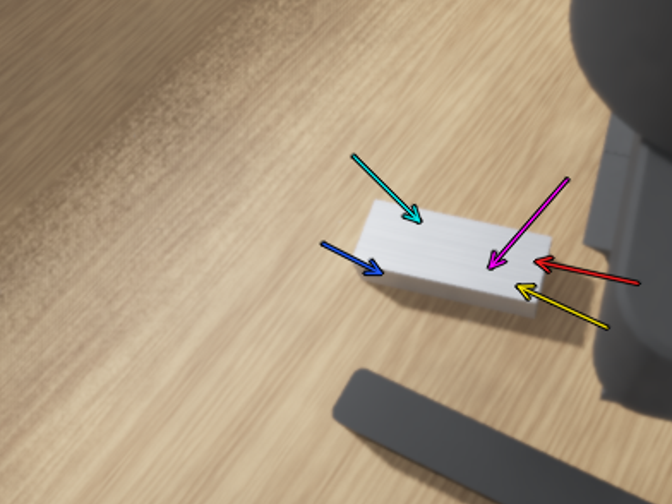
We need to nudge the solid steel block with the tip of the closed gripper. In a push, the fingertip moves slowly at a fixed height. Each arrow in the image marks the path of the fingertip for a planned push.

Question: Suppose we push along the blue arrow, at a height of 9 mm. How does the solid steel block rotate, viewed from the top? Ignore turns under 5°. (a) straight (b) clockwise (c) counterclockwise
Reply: c
